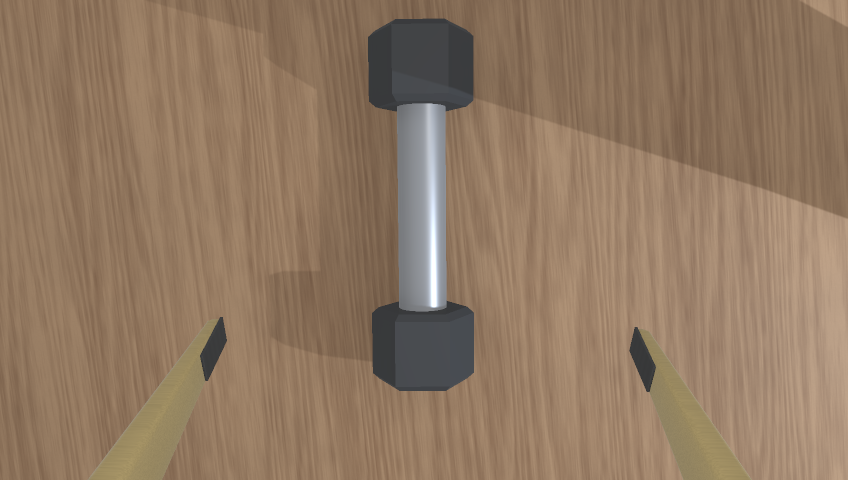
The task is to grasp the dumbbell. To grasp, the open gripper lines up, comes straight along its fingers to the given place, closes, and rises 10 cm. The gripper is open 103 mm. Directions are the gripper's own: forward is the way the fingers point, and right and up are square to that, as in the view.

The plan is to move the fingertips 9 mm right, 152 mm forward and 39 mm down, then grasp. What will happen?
It's held firmly, and lifts cleanly.

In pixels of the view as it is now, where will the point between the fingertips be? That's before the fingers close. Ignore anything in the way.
[447, 206]

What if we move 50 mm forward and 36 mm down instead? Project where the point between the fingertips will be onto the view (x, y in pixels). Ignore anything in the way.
[427, 325]

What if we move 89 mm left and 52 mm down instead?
[126, 465]
